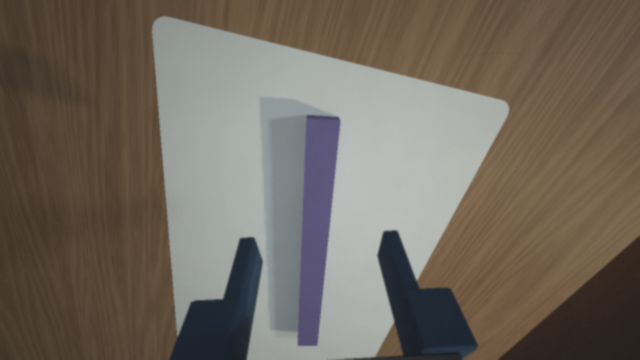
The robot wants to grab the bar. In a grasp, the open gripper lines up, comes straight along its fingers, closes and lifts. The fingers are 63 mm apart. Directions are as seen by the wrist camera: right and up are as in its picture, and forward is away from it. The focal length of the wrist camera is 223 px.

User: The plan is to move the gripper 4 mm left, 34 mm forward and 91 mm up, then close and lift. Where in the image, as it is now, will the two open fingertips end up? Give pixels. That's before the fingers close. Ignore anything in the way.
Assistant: [267, 98] and [360, 94]

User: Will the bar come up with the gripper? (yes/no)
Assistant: no

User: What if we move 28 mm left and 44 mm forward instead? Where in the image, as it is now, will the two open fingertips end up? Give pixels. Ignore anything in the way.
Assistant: [237, 230] and [324, 226]

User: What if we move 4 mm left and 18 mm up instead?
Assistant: [251, 214] and [371, 208]

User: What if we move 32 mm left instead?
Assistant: [199, 249] and [319, 243]
